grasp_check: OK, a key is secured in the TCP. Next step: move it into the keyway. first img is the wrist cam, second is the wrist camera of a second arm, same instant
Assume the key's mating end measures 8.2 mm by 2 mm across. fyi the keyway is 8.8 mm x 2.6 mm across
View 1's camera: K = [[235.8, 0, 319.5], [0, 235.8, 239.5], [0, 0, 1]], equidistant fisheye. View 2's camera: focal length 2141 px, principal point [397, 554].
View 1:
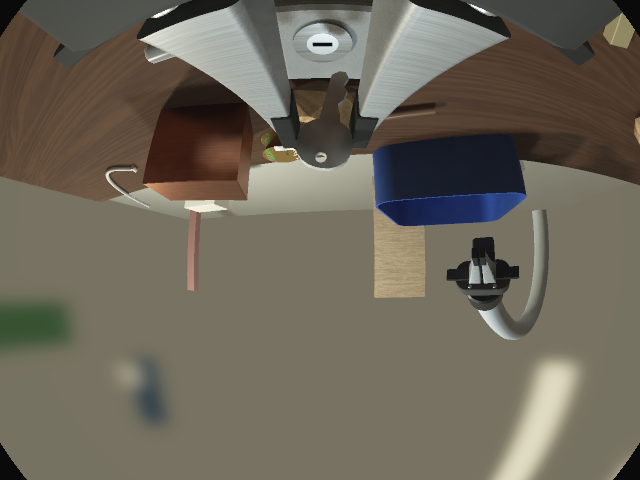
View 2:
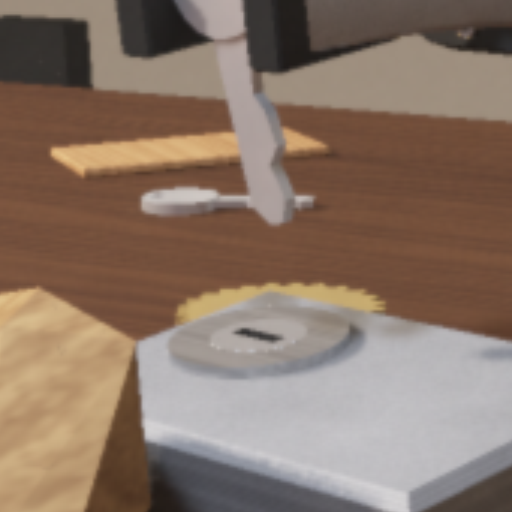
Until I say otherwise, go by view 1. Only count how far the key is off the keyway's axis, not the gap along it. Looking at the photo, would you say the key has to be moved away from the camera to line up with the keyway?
No
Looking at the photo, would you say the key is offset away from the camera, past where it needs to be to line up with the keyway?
Yes
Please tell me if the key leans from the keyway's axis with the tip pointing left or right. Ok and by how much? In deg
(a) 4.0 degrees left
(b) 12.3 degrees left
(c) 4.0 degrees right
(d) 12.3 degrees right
d
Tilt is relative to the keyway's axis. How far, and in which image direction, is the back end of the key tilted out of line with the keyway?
12.3° to the left
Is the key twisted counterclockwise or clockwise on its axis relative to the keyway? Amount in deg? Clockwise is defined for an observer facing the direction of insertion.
0.0 degrees
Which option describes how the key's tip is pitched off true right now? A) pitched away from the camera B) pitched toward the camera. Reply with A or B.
A
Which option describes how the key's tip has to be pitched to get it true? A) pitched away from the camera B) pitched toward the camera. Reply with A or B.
B
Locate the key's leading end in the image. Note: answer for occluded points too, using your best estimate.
[342, 73]
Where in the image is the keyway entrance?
[322, 44]
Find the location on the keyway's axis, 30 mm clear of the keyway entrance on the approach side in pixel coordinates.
[322, 93]
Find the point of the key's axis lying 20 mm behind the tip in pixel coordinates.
[333, 109]
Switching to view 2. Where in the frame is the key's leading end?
[281, 222]
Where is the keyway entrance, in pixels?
[258, 335]
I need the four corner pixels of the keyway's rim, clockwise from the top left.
[231, 333], [244, 327], [286, 337], [273, 343]
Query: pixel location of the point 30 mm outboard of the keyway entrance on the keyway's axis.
[234, 130]
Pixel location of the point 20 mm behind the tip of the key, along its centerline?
[247, 78]
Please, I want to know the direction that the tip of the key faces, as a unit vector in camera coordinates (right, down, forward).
[0.21, 0.95, 0.24]
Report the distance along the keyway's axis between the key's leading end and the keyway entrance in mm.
18.1 mm
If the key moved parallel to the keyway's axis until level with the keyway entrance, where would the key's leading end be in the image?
[294, 346]
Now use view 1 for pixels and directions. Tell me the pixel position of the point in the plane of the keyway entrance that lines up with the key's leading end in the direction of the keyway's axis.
[341, 45]
